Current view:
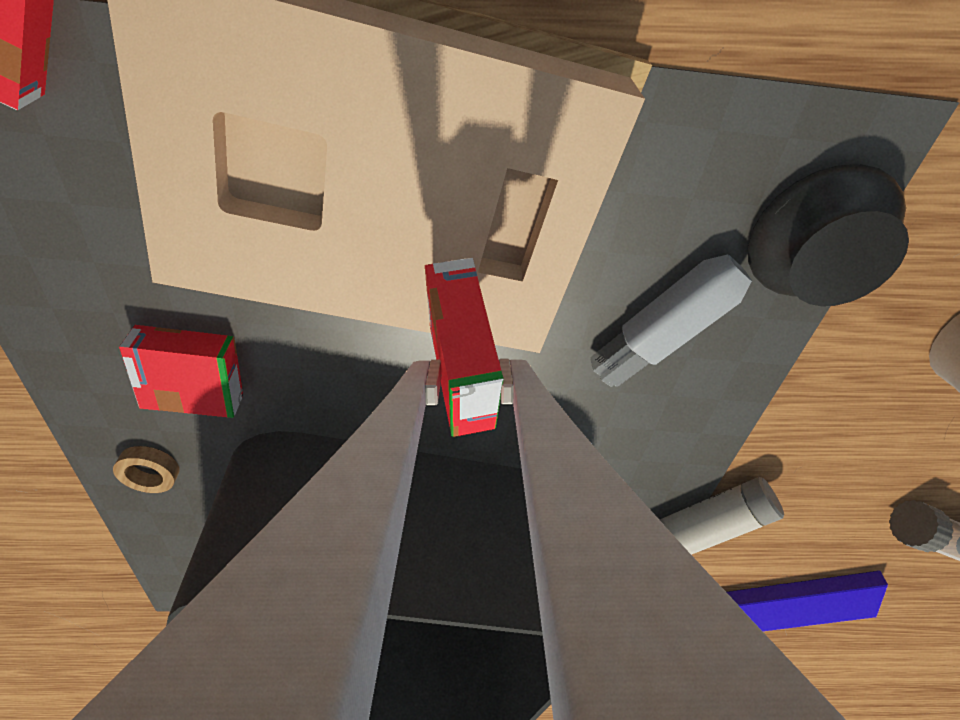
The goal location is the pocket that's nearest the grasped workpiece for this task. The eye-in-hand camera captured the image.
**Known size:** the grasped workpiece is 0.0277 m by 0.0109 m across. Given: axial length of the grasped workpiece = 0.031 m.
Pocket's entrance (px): [515, 229]
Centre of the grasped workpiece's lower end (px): [449, 294]
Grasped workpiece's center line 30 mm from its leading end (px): [474, 406]
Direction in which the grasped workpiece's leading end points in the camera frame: [-0.21, -0.87, 0.44]
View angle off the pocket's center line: 29°
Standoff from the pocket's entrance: 12.7 mm
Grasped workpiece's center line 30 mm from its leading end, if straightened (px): [444, 379]
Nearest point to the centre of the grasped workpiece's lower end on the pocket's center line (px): [518, 256]
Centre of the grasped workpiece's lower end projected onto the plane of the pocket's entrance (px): [450, 266]

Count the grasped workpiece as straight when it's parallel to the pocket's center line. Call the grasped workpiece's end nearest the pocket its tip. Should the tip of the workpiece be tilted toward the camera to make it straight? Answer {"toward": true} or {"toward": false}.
{"toward": false}

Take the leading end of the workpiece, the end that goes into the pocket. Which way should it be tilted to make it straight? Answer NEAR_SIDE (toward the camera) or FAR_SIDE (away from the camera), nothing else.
FAR_SIDE

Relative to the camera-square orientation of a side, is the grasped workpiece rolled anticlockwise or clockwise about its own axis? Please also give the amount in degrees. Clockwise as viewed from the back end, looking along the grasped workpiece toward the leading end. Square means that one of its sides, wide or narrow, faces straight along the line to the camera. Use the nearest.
Clockwise, 6°

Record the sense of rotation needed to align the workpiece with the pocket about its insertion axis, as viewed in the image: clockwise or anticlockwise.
clockwise

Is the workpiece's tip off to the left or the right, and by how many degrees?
The left, 11°

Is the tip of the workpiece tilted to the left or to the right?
The tip is tilted to the left.

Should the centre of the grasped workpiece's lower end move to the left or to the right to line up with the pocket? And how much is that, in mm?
Right, 16.7 mm

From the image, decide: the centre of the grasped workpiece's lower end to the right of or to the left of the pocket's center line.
Left

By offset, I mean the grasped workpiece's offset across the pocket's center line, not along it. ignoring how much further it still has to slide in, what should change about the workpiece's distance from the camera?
make it closer

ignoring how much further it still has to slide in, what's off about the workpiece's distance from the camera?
it's too far
